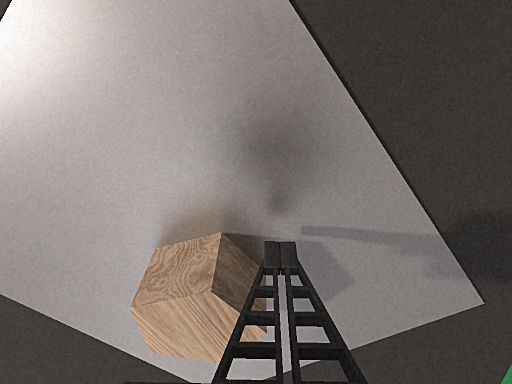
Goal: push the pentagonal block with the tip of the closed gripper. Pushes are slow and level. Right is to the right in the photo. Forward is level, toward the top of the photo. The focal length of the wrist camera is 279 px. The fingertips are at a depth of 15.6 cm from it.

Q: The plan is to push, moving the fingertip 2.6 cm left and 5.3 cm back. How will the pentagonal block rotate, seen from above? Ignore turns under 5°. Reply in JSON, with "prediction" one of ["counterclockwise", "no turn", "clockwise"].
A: {"prediction": "clockwise"}
